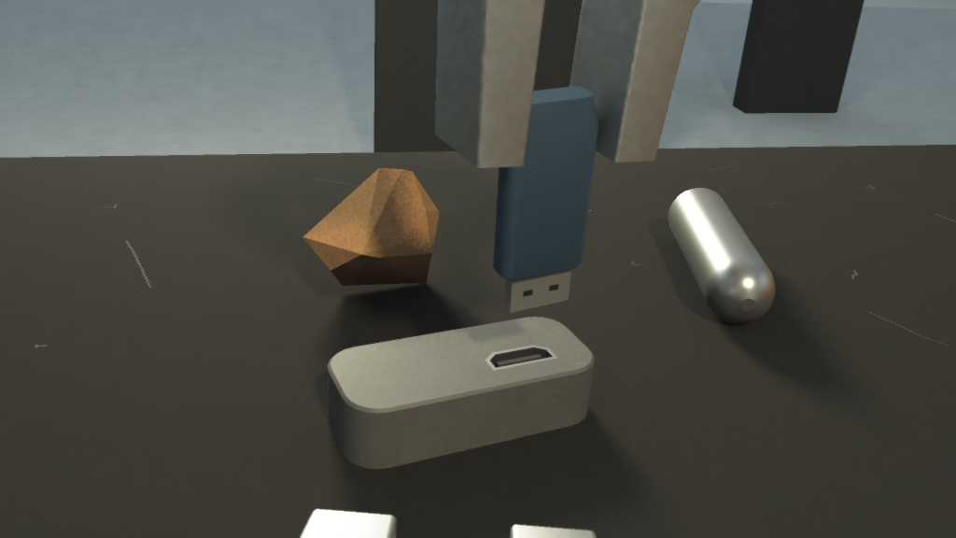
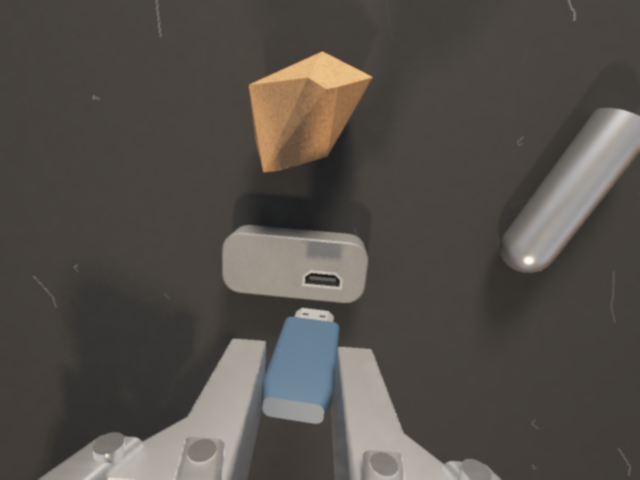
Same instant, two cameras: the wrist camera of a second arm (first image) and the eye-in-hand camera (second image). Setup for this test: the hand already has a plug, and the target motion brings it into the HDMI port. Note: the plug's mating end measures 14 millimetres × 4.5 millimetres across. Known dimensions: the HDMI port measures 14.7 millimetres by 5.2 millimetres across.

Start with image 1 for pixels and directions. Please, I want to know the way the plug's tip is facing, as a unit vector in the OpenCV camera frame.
[-0.04, 0.85, 0.52]

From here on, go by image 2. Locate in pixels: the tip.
(315, 314)

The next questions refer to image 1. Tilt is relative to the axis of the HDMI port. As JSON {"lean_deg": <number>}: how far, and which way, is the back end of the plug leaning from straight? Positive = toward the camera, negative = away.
{"lean_deg": 5.5}

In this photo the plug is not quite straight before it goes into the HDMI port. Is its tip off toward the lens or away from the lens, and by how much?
Away from the lens, 5.5°

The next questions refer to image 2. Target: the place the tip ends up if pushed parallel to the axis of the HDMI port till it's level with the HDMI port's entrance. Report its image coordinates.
(317, 294)

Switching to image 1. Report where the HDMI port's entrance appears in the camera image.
(519, 356)

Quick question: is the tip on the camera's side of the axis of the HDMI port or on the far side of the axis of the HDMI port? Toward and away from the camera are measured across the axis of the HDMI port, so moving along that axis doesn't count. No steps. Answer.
Camera's side

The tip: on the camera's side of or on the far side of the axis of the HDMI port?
Camera's side

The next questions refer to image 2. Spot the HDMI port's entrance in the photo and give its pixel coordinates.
(322, 279)

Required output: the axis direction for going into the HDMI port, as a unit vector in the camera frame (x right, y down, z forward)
[0.07, -0.26, 0.96]

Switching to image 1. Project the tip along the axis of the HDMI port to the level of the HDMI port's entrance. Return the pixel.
(527, 373)

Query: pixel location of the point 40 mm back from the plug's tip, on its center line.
(549, 127)

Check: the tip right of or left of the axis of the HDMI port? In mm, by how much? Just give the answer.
Right, 2.2 mm

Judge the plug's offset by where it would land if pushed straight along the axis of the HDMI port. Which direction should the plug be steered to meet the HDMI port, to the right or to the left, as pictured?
It should be steered to the left.

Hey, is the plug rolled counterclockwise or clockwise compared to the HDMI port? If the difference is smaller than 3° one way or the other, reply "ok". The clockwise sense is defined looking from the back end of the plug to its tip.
ok

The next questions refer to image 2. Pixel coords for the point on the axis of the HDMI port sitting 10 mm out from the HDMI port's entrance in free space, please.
(321, 288)

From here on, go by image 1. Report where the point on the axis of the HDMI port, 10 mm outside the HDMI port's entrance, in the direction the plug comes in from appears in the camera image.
(523, 319)

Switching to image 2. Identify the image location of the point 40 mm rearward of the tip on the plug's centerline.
(297, 391)

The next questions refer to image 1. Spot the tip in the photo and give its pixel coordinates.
(534, 301)
